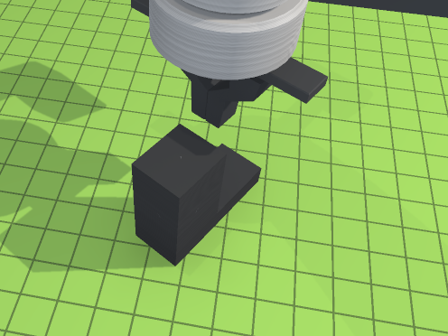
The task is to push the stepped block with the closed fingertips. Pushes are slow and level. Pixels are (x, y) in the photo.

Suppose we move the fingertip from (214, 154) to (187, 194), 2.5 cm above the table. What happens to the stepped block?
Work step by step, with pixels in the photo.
In the photo, it goes mostly down.
The center of mass is at (186, 194).
The push's line passes through the center of mass.
Pushing down, through the center of mass, slides it with almost no turn.
Answer: It slides along with almost no turn.
